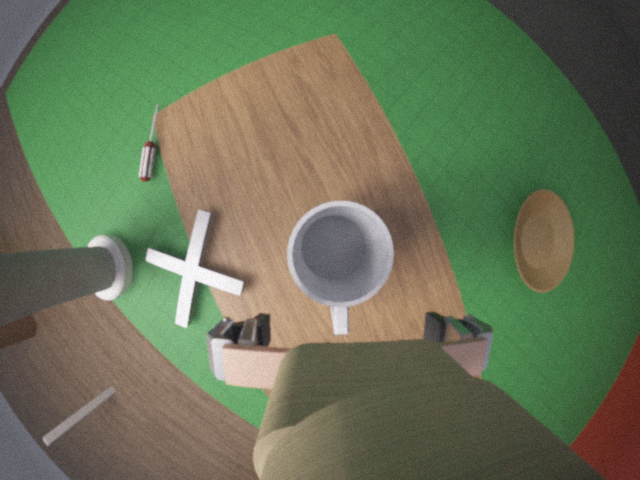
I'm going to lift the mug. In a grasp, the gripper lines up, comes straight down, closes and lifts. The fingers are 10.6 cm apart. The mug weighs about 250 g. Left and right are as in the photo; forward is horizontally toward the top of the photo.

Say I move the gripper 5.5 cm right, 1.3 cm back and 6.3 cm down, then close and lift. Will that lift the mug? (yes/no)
no

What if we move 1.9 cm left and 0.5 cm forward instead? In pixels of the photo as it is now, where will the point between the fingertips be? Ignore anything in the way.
(321, 322)

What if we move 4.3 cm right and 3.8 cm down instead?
(395, 310)

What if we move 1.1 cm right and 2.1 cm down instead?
(361, 318)

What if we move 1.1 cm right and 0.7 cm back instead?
(365, 337)

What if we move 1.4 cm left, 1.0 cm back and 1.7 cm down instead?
(328, 333)

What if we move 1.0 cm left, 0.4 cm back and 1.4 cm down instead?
(333, 327)

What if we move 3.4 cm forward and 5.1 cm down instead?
(343, 268)

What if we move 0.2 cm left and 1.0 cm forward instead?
(346, 314)
